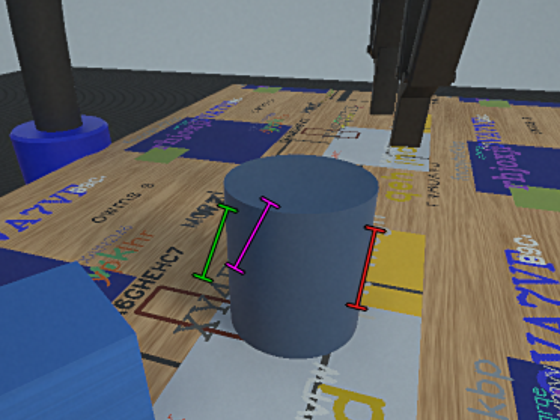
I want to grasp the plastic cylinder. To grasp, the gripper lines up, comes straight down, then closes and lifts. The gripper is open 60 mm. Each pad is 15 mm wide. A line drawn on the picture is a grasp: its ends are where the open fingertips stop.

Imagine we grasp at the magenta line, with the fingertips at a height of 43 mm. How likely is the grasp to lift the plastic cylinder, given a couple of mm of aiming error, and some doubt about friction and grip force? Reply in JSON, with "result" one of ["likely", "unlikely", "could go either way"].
{"result": "likely"}
